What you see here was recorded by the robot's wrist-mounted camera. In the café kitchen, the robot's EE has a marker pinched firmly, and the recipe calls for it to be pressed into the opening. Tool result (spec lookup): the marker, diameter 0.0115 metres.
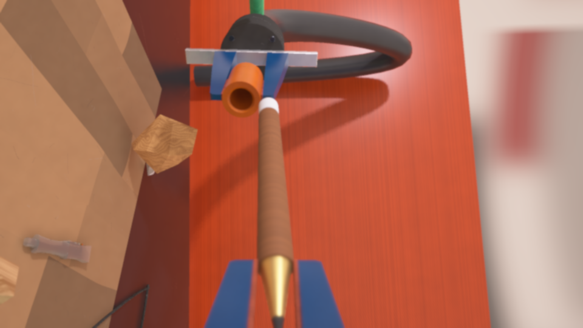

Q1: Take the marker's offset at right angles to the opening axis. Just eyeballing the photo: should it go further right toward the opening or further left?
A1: It should go further left.
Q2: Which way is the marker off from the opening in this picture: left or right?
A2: right
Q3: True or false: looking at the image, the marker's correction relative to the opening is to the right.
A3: False
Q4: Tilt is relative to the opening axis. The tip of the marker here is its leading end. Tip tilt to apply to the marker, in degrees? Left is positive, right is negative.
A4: -3°
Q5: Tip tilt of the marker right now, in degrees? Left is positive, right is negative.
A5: +3°
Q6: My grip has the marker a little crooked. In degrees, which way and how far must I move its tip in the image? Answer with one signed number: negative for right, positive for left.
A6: -3°
